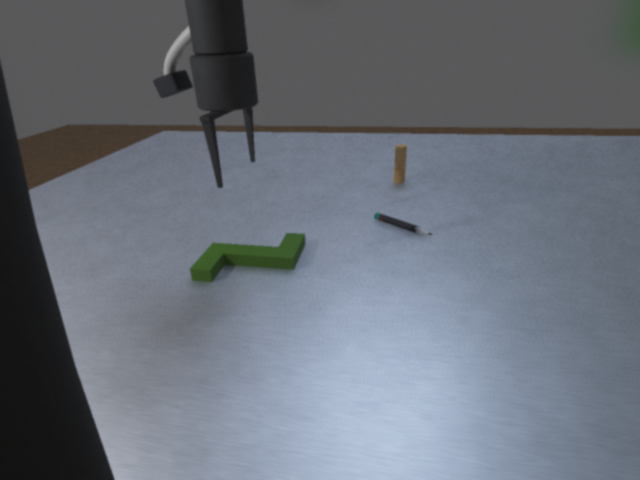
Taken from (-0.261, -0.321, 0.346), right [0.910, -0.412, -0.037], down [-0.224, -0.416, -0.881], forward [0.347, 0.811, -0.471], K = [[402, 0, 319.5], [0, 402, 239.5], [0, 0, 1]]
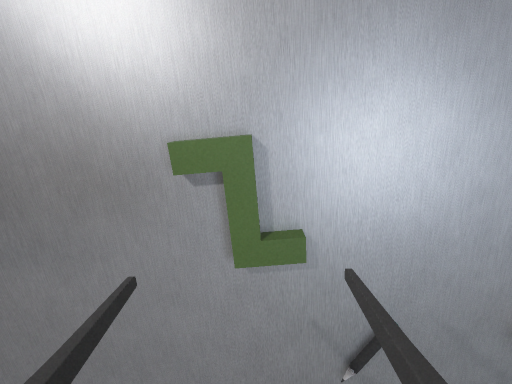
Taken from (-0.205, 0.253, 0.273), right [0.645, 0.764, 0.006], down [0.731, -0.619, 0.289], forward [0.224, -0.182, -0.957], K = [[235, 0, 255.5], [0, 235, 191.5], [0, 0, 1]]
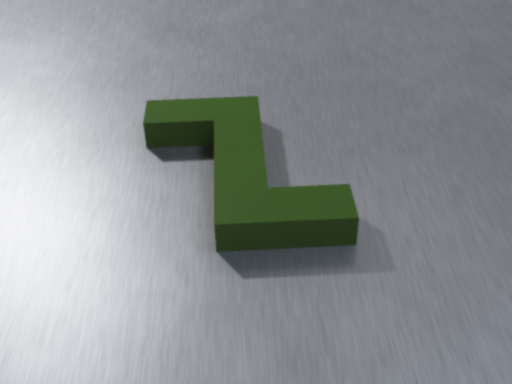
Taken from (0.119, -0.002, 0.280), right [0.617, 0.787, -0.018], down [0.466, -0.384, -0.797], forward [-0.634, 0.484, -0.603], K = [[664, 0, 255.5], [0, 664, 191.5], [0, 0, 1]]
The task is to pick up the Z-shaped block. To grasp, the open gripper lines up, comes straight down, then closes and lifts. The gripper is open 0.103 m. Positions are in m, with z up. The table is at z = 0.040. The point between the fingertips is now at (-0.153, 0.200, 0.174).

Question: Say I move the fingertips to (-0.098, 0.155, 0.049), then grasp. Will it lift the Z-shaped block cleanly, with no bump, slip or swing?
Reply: No.

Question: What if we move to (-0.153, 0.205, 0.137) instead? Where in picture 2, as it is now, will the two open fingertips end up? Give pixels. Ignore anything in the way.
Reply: (169, 238) and (330, 232)

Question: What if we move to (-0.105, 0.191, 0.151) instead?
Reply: (200, 313) and (361, 308)
